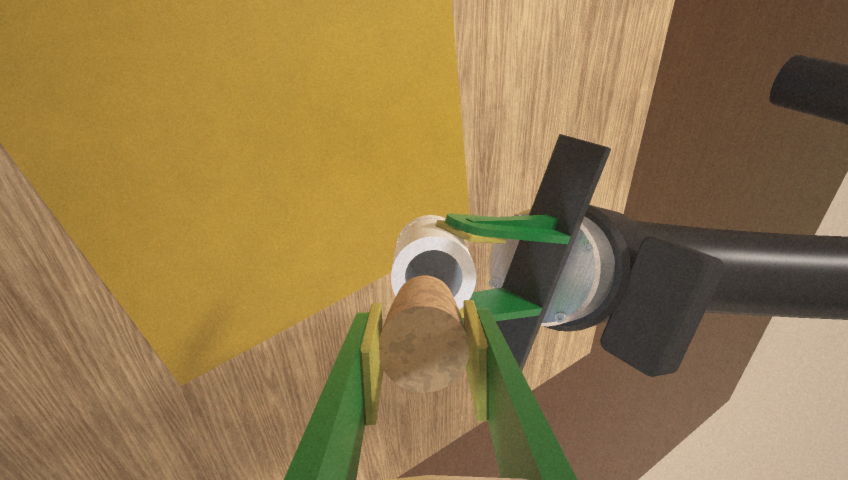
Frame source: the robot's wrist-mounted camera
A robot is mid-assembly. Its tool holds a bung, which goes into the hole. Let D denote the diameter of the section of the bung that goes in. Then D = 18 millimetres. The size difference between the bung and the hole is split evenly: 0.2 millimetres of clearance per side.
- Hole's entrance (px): [433, 278]
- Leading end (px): [424, 303]
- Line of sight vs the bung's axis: 18°
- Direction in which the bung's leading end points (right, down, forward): [0.01, -0.19, 0.98]
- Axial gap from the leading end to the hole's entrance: 23.5 mm
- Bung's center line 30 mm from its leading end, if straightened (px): [426, 352]
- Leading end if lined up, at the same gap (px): [436, 303]
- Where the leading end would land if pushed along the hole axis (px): [423, 277]

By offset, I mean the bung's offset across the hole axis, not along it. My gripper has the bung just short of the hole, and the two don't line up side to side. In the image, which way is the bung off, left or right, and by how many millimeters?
Left, 3.2 mm

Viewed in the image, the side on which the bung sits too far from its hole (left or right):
Left

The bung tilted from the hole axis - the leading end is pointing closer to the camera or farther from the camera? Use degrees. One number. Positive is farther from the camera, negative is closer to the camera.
+2
